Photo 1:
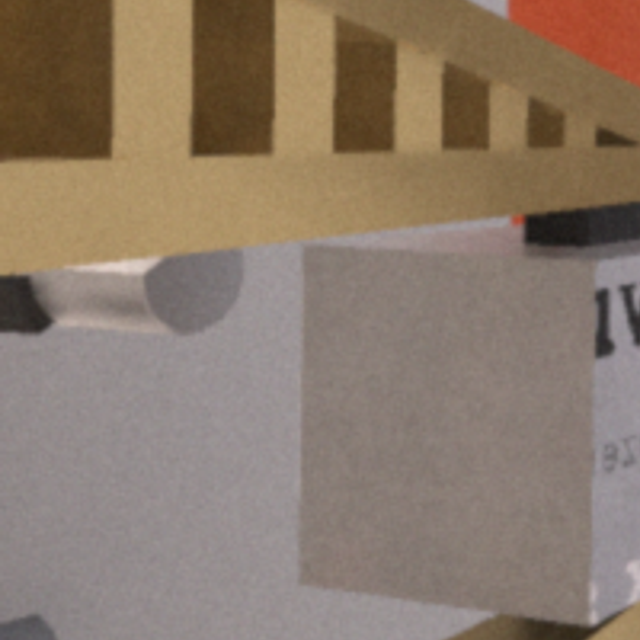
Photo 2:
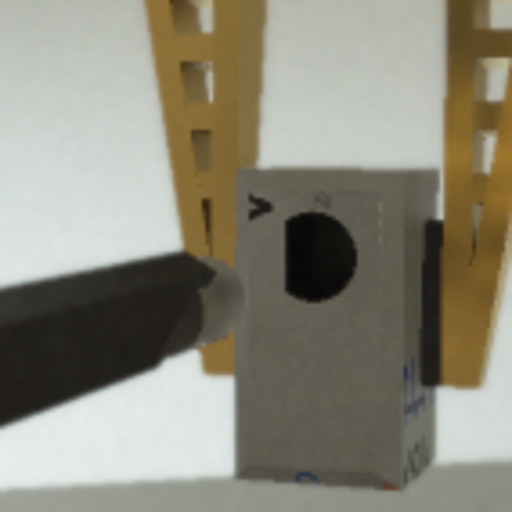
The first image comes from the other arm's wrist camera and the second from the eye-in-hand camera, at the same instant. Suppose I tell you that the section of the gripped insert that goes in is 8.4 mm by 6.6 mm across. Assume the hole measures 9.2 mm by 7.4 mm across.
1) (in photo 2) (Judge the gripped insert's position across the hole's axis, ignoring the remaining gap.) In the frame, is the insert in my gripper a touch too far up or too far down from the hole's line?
down
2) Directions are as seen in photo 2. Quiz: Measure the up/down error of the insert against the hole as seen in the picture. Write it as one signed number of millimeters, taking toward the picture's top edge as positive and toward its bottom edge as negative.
-1.3 mm
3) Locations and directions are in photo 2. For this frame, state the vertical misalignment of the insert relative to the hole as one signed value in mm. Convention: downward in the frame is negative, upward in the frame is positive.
-1.3 mm
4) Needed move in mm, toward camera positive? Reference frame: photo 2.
6.2 mm
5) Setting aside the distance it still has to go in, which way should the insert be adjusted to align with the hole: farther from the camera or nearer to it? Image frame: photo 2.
Nearer
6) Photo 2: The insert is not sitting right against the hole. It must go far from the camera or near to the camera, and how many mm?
Near to the camera, by 6.2 mm.
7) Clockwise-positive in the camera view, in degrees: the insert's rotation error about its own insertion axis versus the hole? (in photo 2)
31°
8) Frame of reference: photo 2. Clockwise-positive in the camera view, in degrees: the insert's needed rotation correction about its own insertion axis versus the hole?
-31°
